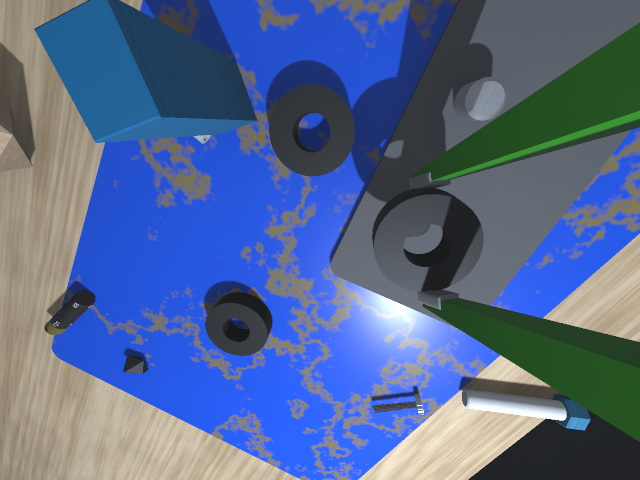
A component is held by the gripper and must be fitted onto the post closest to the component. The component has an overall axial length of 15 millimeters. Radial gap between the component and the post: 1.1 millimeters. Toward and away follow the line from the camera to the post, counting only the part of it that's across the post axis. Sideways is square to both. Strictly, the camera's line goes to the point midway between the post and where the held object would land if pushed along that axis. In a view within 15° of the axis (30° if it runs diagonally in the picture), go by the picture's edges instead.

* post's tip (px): [414, 223]
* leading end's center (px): [420, 234]
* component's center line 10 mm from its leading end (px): [424, 242]
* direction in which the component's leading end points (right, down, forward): [0.11, -0.36, 0.92]
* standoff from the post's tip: 18 mm
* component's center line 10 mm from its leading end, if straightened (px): [424, 242]
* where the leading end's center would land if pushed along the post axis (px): [413, 223]
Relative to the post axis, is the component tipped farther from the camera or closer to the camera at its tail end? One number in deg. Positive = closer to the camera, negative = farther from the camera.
0
